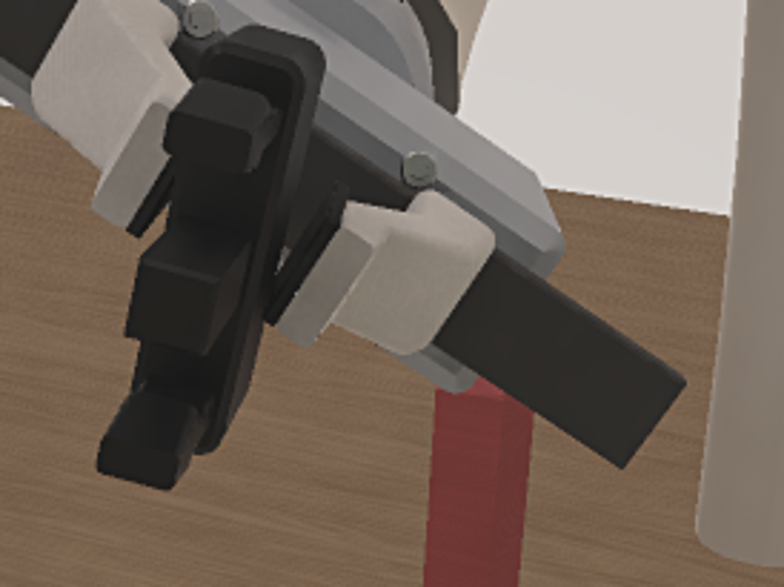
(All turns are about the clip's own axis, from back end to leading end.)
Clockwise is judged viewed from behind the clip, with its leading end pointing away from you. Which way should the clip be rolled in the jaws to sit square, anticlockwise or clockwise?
Anticlockwise
